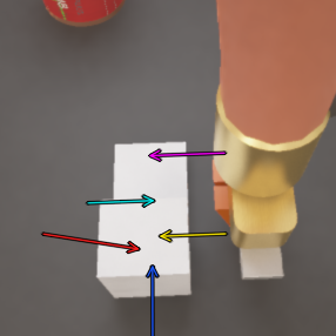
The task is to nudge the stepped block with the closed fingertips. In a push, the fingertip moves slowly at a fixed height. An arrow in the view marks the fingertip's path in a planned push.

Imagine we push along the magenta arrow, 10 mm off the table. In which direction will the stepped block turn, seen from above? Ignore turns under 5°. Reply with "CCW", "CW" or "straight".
CCW

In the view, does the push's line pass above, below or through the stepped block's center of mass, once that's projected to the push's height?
Above it

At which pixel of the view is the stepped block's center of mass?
(149, 231)

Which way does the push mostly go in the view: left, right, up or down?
left

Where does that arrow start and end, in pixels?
From (224, 153) to (150, 155)
